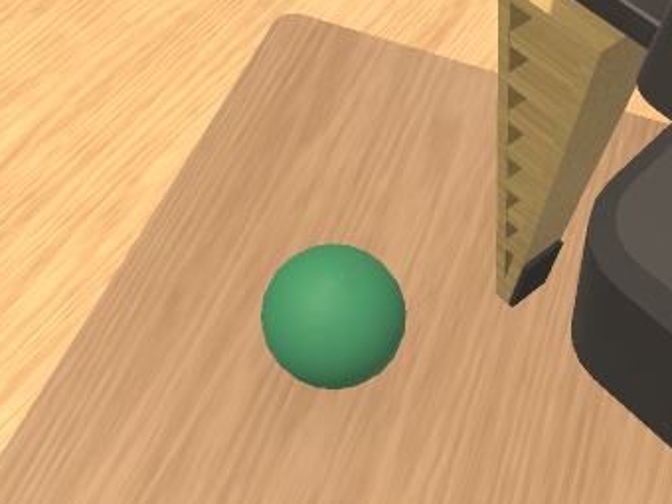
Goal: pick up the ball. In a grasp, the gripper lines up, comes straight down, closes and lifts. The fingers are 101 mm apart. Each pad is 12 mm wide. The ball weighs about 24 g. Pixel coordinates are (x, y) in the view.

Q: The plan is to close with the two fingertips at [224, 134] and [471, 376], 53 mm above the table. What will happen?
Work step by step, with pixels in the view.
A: Way in: clear.
Between the pads: nothing. They close 11 mm short of it.
Answer: The fingers miss it, and close on air.
